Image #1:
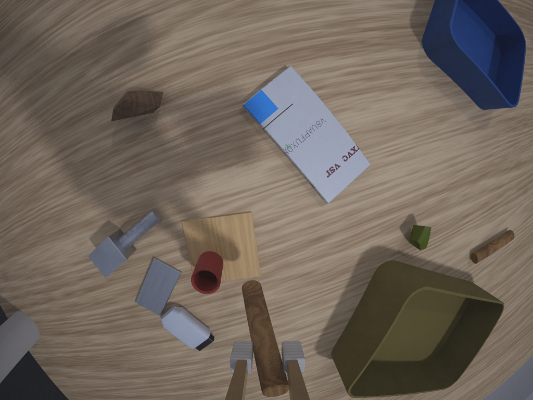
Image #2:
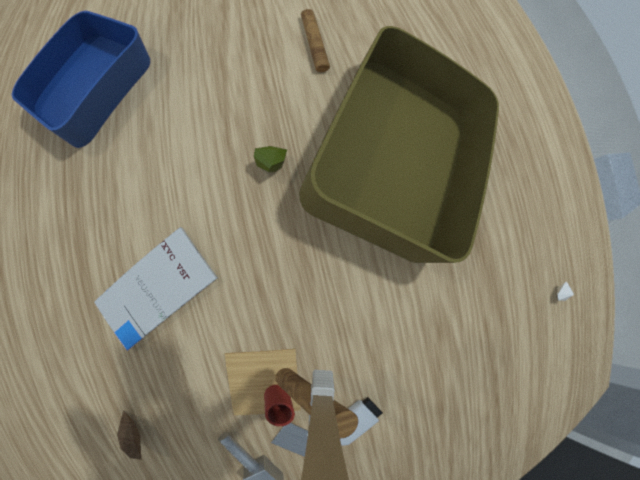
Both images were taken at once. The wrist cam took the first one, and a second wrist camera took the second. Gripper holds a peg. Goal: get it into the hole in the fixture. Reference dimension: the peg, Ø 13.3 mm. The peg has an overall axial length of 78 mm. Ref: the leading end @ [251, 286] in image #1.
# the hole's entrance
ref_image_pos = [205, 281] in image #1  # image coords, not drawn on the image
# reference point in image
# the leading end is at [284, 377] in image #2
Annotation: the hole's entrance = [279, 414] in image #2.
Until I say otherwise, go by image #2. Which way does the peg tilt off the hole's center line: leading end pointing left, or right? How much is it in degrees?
14° left
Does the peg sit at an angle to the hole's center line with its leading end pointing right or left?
left
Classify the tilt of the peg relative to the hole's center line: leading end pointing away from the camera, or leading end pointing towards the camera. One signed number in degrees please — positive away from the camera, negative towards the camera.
4
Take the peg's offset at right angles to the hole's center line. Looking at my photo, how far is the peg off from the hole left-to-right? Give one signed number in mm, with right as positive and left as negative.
+8 mm
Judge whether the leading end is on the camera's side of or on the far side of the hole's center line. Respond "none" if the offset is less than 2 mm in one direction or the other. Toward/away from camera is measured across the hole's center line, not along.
camera's side
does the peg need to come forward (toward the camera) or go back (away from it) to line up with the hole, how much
back, 31 mm
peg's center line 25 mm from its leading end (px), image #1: [257, 314]
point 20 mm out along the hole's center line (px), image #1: [201, 296]
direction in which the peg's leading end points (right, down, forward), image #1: [-0.19, -0.41, 0.89]
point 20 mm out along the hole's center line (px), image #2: [282, 430]
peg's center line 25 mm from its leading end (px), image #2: [298, 389]
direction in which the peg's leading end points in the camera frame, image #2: [-0.42, 0.16, 0.89]
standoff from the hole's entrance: 4 mm
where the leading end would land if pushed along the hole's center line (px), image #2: [284, 374]
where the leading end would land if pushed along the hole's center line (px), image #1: [251, 283]
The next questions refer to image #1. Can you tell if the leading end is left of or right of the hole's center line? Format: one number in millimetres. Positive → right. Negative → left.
31
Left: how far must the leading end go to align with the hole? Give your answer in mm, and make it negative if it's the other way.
31
